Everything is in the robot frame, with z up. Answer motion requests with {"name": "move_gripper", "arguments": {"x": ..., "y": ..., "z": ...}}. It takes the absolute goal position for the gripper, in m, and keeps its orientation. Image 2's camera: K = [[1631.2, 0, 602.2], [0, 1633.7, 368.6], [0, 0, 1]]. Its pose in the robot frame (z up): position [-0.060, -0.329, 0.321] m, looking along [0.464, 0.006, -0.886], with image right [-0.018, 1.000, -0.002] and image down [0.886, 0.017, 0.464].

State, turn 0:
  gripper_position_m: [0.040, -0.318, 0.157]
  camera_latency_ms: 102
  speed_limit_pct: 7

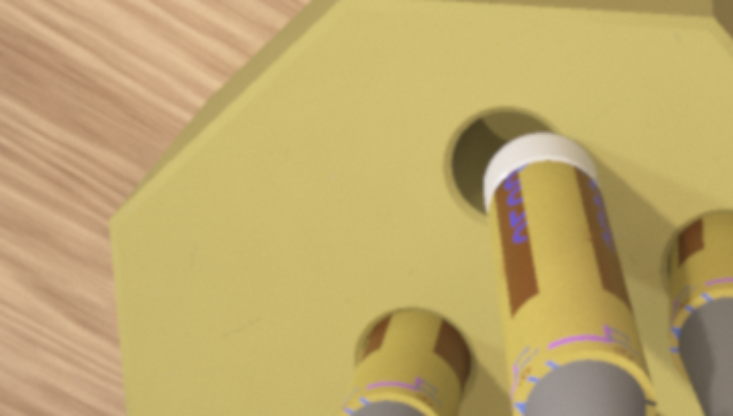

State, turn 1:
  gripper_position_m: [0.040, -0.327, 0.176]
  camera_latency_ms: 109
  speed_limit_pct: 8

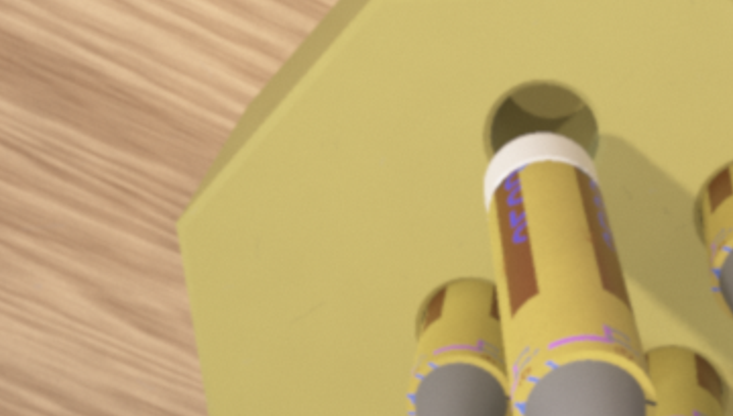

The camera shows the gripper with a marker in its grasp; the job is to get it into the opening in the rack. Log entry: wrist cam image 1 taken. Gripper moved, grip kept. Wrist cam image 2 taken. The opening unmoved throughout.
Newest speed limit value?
8%
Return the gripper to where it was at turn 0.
{"name": "move_gripper", "arguments": {"x": 0.040, "y": -0.318, "z": 0.157}}
